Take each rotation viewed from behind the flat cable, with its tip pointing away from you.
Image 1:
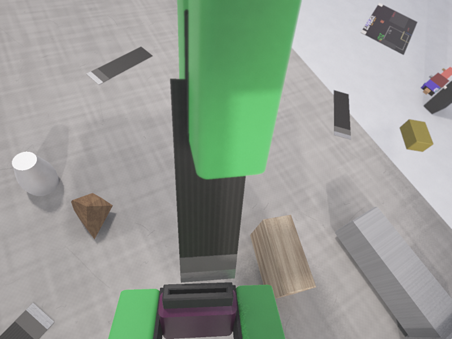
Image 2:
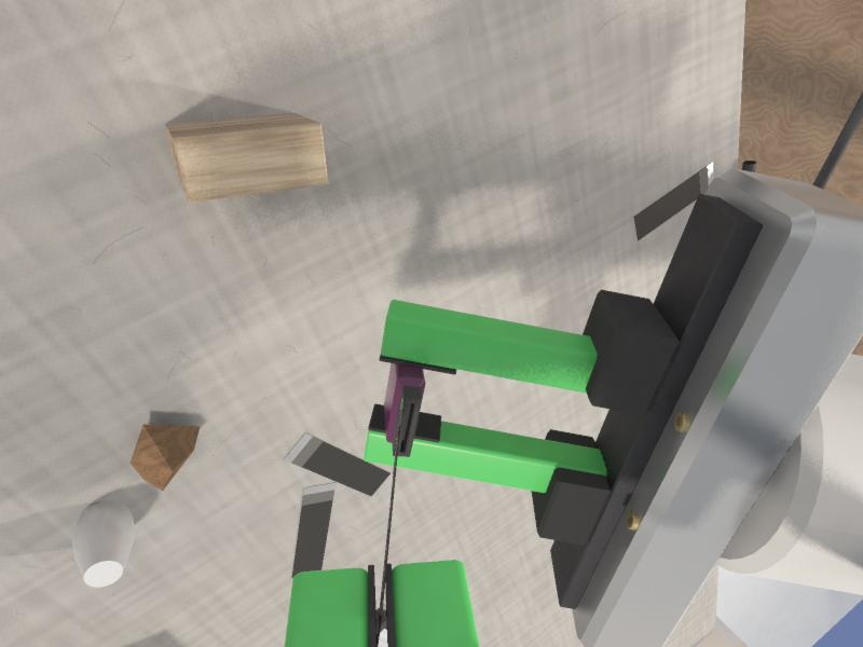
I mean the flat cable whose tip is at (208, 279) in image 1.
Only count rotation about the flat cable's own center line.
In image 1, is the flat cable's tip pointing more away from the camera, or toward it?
Away

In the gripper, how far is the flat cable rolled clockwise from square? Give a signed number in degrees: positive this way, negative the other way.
+6
